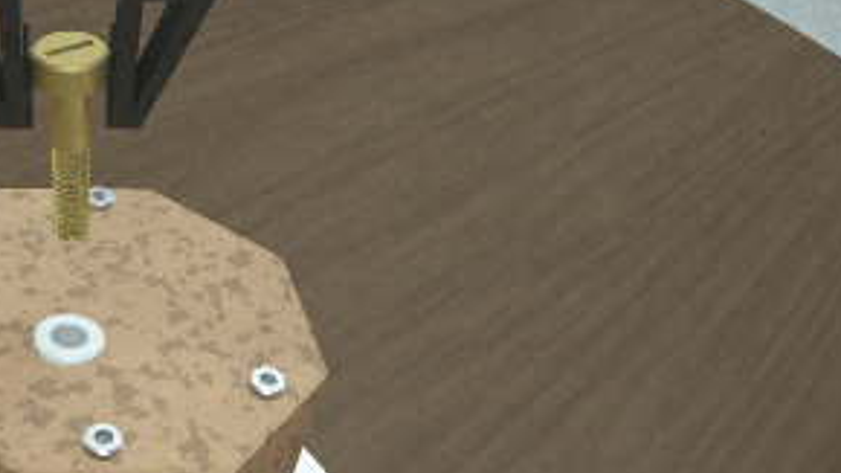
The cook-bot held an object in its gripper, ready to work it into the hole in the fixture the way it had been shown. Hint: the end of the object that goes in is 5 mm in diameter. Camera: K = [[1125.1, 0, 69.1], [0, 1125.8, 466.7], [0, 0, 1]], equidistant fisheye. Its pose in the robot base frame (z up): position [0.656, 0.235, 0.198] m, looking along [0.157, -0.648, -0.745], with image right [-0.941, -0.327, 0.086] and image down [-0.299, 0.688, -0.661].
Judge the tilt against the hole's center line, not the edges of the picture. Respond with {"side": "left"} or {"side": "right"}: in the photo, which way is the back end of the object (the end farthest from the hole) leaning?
{"side": "left"}

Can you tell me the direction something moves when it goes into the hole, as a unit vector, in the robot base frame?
[0.00, 0.00, -1.00]

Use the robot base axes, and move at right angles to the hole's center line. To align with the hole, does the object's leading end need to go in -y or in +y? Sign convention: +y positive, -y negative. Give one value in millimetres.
6.0

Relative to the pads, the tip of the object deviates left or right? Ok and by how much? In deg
Right, 1°

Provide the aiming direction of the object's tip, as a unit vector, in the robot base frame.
[-0.07, -0.09, -0.99]

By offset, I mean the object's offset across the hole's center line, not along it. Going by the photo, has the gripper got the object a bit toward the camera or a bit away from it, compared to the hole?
A bit away from the camera, 6.6 mm.

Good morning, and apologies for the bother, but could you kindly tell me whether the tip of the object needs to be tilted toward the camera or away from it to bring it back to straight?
Toward

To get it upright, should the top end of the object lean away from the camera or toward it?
away

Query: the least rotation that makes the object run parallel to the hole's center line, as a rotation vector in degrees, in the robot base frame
[5, -4, 0]
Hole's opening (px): (69, 335)
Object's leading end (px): (71, 230)
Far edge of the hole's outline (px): (70, 323)
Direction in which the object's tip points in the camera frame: [0.01, 0.61, 0.79]
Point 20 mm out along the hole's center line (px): (82, 221)
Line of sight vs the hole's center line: 48°
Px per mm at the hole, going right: 7.1
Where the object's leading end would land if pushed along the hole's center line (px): (63, 305)
